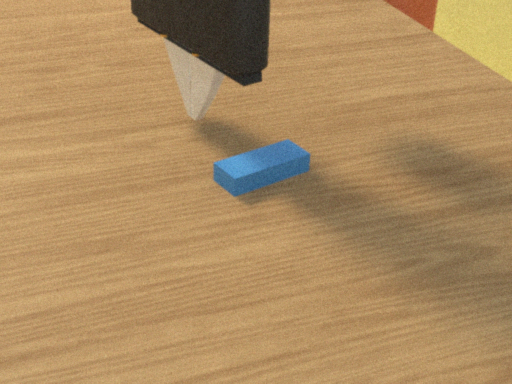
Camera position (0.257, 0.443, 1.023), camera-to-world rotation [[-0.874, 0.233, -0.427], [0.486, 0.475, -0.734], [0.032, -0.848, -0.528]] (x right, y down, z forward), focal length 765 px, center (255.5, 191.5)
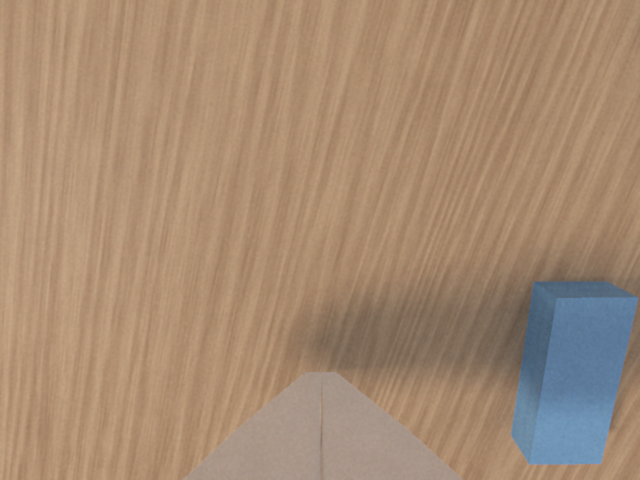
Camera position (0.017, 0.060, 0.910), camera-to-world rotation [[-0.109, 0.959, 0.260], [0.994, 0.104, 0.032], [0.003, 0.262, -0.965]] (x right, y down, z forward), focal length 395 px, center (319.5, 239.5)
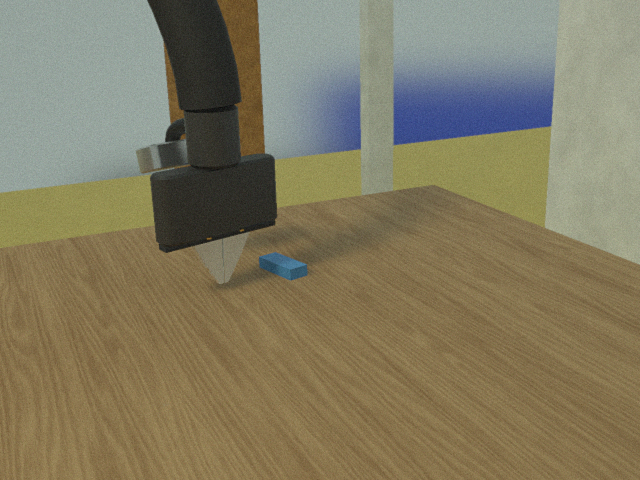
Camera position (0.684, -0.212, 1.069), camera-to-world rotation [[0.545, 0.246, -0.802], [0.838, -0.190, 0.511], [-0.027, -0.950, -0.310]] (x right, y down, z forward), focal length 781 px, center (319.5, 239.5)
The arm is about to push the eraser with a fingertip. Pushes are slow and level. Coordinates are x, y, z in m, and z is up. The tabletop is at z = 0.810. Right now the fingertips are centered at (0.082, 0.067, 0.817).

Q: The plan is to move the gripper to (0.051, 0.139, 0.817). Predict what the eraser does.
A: It slides, and turns clockwise by about 40° (seen from above).
